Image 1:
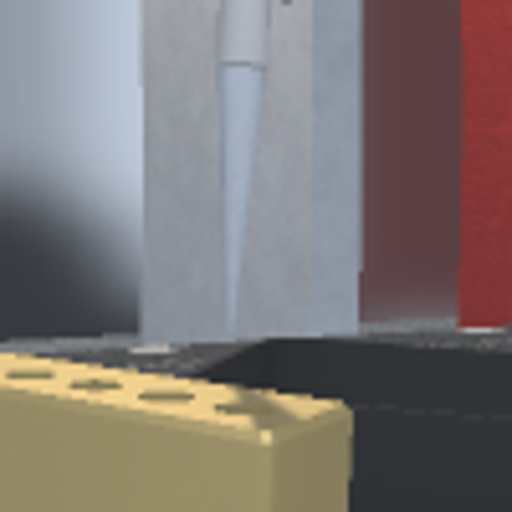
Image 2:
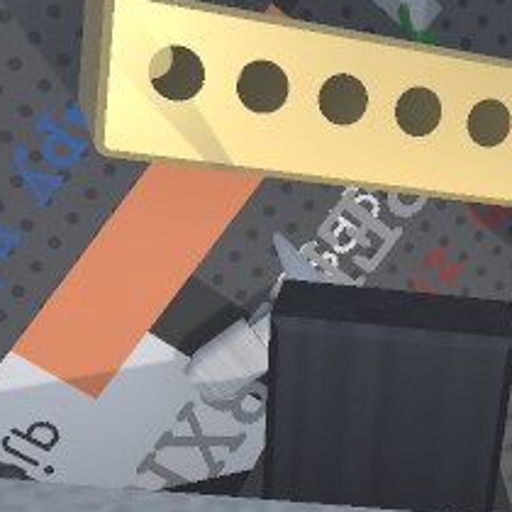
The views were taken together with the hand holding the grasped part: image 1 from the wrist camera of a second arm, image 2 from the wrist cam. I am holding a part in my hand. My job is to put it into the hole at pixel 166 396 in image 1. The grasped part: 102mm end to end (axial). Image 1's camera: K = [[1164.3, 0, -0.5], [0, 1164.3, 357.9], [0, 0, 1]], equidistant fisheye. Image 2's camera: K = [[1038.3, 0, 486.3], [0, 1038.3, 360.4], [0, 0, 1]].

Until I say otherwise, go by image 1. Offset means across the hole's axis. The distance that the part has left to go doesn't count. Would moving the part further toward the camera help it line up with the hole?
Yes
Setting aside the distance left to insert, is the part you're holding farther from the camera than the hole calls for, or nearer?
Farther
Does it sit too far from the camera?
Yes.
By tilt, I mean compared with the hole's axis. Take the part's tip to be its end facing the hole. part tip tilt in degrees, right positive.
-3
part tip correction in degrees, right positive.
3
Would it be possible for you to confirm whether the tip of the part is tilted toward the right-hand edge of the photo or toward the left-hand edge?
It is tilted toward the left-hand edge.
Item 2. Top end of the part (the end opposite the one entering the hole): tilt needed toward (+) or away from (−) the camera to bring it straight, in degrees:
6°
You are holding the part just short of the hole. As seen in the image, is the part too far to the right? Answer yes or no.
Yes
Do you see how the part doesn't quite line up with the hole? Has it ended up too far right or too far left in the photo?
It's ended up too far right.
